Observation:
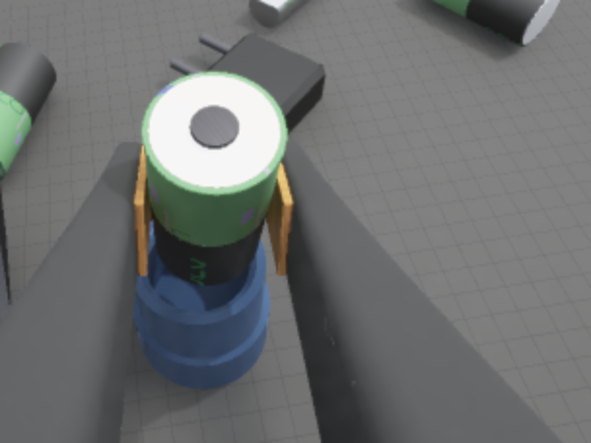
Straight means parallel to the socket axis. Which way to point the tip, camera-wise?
Toward the camera.
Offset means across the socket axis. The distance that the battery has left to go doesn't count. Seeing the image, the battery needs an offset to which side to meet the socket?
The left
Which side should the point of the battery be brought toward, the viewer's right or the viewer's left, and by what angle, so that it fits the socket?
The viewer's right, 3°
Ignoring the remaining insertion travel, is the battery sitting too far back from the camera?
Yes.
